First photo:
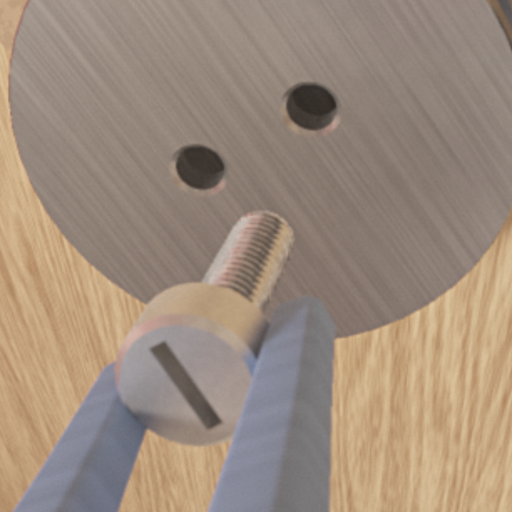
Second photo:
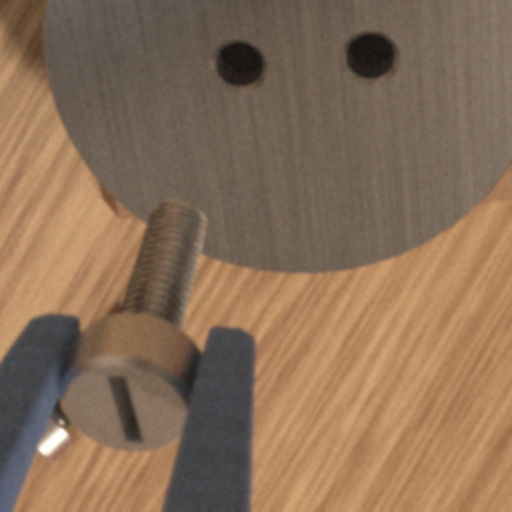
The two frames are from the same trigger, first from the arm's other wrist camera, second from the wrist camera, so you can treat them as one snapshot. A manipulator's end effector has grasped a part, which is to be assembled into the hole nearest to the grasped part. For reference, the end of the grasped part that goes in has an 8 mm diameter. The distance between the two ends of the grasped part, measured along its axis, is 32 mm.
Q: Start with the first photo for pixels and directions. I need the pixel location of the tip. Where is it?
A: (264, 238)

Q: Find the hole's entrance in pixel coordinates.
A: (310, 109)

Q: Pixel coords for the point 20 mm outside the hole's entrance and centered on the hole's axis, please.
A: (290, 170)

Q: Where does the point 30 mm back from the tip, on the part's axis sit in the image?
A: (193, 372)

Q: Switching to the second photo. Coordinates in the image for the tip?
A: (178, 220)

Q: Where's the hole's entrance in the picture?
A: (238, 66)

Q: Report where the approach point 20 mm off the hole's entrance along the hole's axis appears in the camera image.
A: (221, 120)

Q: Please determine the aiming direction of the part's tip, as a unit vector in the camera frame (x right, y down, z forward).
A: [0.08, -0.53, 0.85]

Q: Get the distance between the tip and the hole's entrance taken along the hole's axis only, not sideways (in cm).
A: 4.39 cm

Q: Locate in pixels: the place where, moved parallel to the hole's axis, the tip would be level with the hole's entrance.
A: (225, 82)

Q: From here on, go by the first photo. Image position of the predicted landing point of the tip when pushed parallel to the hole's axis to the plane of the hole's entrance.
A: (314, 89)

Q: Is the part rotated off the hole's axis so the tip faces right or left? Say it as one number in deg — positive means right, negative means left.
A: 5

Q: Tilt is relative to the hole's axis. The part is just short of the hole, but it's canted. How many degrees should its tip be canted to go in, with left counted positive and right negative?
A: +5°

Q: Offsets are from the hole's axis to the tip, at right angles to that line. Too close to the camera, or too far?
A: Too close.

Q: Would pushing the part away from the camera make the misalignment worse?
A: No

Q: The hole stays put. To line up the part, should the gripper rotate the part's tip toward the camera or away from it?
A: Rotate the tip 5° toward the camera.

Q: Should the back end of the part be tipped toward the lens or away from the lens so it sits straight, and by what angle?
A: Away from the lens, 5°

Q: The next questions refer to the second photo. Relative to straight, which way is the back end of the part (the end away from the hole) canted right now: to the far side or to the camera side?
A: Far side

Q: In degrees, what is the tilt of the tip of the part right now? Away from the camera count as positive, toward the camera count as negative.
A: -6°
